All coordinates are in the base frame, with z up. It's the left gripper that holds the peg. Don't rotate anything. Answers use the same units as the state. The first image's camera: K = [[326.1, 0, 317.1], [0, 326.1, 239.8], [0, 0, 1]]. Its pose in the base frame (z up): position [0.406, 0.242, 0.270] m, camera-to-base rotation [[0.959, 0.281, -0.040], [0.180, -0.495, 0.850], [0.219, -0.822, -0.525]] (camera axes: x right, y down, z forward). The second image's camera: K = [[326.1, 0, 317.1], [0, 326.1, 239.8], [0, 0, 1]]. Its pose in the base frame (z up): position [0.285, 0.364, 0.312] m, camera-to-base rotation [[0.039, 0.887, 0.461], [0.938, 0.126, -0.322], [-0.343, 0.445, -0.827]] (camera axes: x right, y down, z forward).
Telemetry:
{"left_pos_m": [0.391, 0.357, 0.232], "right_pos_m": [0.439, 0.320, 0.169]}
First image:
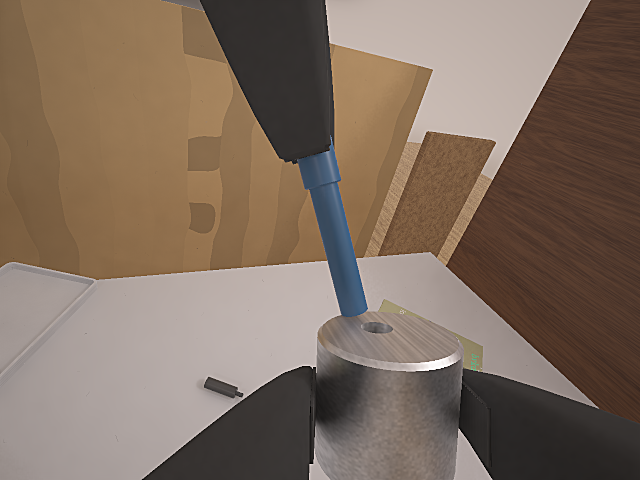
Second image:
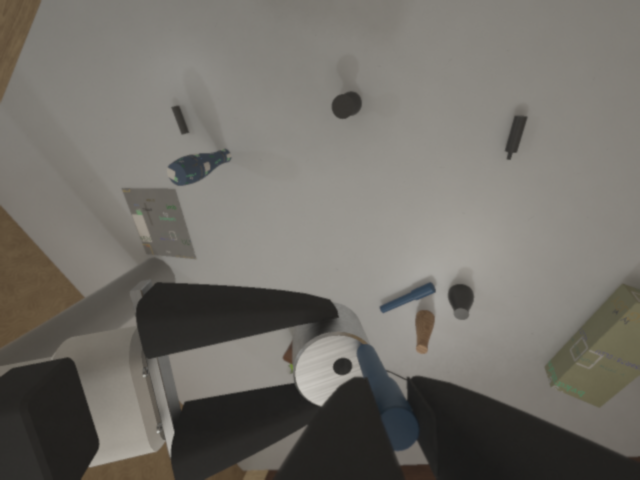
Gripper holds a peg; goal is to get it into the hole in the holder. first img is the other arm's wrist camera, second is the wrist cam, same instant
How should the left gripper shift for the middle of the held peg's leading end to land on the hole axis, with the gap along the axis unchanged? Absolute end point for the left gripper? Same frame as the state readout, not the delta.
[0.398, 0.346, 0.239]
